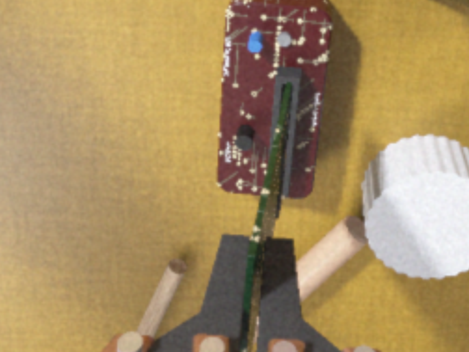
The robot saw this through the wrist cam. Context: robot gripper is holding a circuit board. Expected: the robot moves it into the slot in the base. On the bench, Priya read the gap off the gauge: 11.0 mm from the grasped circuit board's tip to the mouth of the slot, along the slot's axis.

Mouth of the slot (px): (282, 139)
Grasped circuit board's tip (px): (284, 138)
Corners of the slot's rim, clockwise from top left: (281, 83), (293, 84), (282, 192), (272, 191)
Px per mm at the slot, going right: 3.1
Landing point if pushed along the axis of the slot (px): (286, 118)
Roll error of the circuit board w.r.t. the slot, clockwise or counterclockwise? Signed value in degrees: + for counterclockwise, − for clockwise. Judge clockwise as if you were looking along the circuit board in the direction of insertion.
0
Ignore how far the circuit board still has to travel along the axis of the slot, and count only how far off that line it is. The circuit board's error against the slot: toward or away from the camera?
Toward
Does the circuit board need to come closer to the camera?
No.
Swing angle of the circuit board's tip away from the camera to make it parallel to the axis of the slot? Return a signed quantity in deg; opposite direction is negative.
0
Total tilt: 3°
